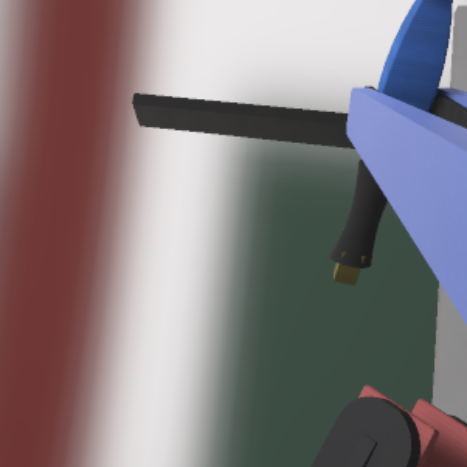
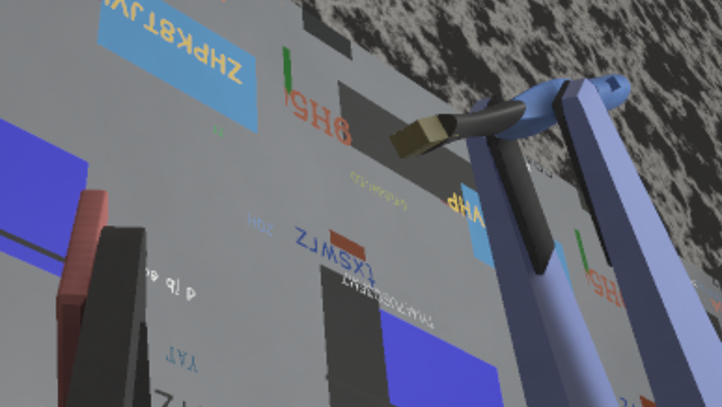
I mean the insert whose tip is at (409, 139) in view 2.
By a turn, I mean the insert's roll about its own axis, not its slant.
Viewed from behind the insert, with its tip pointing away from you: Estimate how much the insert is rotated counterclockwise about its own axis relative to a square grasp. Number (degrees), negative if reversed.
-18

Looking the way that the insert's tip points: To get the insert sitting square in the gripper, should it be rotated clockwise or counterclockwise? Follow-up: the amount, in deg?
18 degrees counterclockwise

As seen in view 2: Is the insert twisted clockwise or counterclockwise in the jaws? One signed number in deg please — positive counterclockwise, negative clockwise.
18

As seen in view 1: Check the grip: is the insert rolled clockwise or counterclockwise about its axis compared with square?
Clockwise
